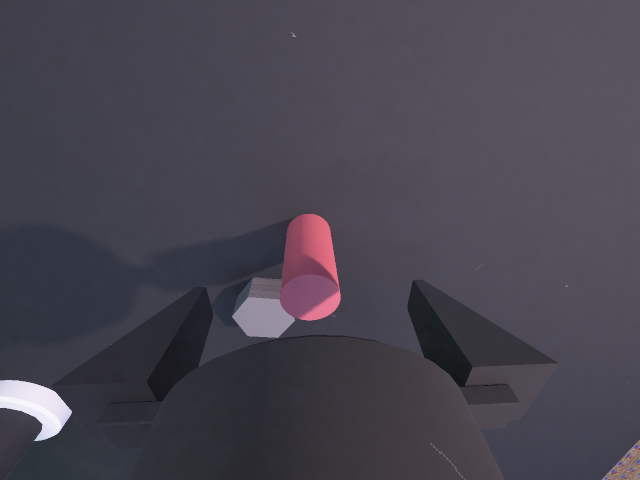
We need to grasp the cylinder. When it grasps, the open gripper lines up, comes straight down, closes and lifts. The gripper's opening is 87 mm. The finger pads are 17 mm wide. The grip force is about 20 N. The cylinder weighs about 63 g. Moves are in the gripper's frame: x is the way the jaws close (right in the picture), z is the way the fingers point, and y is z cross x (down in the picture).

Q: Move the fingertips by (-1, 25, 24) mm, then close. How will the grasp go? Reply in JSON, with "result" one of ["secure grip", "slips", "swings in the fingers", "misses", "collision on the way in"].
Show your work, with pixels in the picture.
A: Open fingertips: (230, 304) and (388, 298)
Their height above the table: 79 mm
Way in: clear.
Between the pads: nothing. They close 4 mm short of it.
Answer: {"result": "misses"}
